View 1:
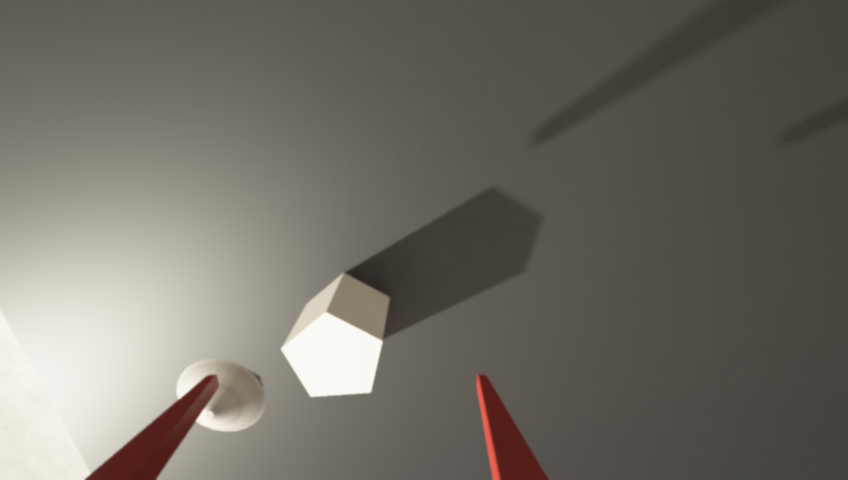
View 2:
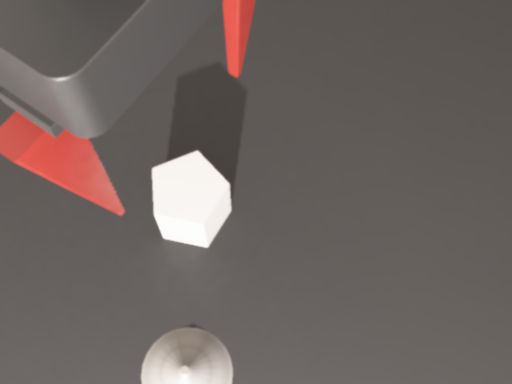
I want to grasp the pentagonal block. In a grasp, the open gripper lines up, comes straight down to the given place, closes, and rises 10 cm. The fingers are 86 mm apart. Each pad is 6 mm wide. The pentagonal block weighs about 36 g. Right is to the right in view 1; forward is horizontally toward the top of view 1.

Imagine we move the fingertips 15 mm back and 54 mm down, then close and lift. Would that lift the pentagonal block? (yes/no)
yes

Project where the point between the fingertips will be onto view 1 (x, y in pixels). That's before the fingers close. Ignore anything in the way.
(369, 332)

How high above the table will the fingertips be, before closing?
9 mm

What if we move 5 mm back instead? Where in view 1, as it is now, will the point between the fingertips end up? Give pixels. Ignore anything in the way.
(348, 393)

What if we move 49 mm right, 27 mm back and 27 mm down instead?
(481, 393)

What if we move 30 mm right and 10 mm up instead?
(438, 400)

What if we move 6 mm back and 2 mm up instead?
(347, 399)

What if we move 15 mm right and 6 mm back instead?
(394, 394)

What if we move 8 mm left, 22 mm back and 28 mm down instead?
(342, 380)
